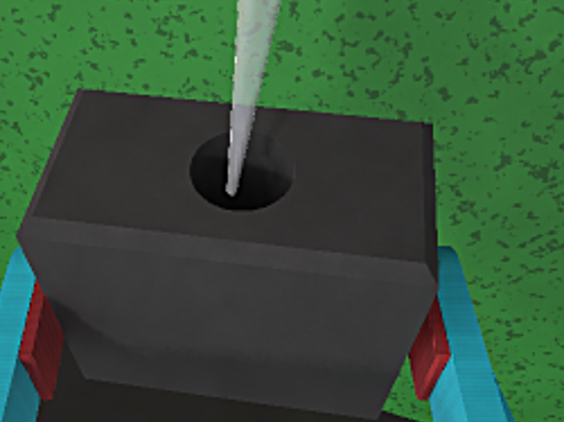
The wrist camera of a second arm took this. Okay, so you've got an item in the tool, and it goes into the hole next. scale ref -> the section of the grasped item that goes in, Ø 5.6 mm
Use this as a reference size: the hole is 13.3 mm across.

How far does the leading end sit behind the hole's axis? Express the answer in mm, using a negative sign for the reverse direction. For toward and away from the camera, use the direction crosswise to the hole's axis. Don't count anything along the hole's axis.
-5.2
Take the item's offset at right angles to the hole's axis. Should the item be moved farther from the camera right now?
Yes
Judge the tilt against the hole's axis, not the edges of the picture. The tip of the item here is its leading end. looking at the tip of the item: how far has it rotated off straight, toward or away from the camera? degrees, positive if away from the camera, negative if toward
-4°
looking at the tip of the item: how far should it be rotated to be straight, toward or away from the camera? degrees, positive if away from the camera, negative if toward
+4°
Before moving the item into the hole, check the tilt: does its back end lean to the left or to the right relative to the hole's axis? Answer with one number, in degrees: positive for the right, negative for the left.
6
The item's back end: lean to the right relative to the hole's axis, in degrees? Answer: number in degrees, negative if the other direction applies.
6
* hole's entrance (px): (242, 169)
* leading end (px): (231, 191)
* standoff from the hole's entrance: 2.1 mm
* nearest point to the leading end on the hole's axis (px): (242, 158)
